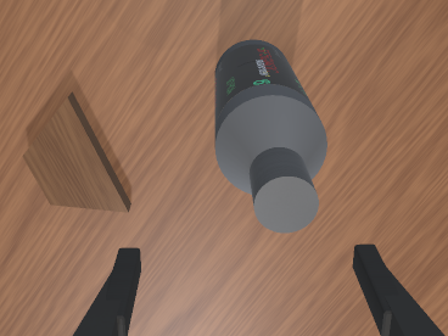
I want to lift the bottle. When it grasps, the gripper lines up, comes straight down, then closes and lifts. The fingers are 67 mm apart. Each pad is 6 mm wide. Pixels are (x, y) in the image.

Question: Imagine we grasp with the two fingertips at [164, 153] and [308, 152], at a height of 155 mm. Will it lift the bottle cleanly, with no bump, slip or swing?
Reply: No.
